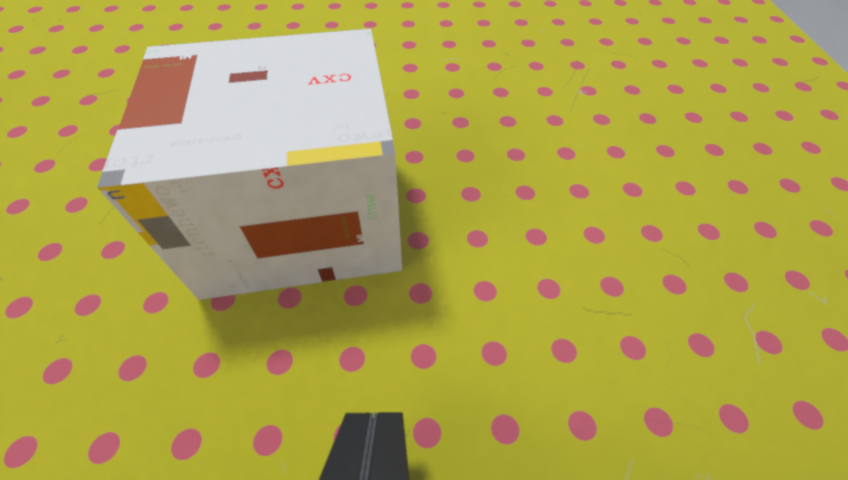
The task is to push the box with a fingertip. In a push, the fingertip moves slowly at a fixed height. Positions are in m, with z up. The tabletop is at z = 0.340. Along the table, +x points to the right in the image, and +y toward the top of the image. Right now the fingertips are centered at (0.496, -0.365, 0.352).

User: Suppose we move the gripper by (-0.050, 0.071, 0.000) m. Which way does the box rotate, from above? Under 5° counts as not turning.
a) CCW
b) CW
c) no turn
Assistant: b

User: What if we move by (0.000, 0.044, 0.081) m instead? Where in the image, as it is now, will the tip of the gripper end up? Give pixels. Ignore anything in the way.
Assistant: (352, 13)

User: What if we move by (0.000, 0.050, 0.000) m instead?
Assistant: (386, 274)

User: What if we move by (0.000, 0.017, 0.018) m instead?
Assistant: (373, 359)
